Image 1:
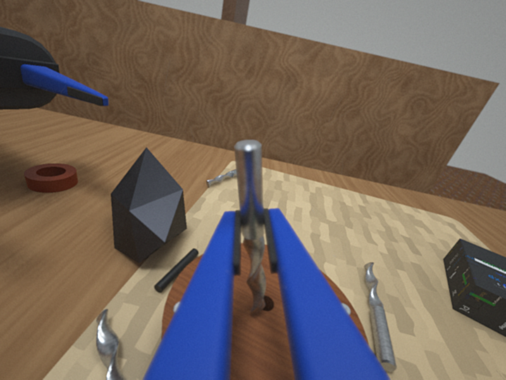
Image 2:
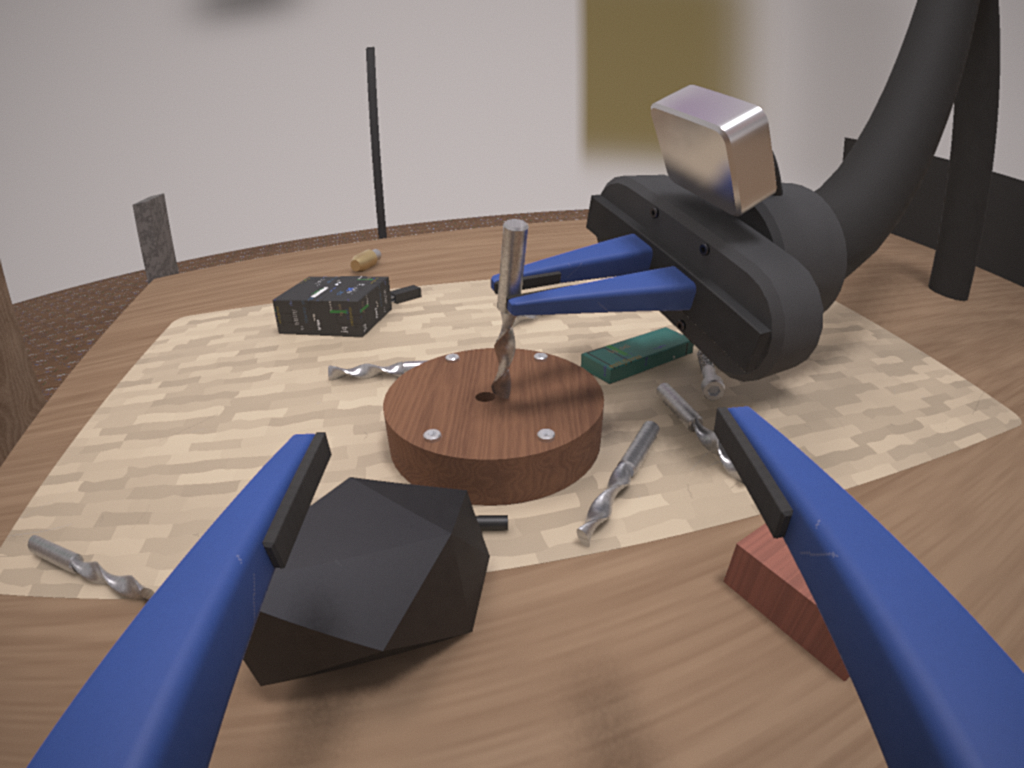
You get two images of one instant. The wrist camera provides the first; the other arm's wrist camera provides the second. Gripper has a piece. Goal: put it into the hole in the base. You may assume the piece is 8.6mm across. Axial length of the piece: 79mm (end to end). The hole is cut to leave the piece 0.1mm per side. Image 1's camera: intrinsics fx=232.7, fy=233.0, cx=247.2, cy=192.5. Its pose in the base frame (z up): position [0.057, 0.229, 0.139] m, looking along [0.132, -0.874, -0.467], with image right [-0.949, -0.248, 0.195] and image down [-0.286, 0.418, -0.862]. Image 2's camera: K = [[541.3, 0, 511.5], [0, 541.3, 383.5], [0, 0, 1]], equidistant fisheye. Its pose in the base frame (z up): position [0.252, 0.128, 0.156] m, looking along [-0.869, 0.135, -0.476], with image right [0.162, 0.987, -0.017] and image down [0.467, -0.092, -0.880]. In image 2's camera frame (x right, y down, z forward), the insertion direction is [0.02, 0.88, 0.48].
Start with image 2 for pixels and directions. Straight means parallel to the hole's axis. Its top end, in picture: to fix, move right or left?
left
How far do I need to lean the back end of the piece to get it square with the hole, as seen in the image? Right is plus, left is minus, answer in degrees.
-5°
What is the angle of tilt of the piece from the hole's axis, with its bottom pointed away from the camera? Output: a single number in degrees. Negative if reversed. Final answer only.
+14
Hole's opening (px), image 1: (265, 302)
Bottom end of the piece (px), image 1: (257, 307)
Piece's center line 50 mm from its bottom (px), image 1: (252, 220)
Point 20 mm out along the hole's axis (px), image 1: (275, 274)
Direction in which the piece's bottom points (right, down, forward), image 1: [0.06, 0.88, 0.47]
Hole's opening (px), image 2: (485, 396)
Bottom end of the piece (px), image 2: (500, 393)
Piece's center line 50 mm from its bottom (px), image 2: (509, 295)
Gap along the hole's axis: 2.7 mm
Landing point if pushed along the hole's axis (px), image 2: (500, 399)
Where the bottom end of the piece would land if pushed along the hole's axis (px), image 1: (256, 311)
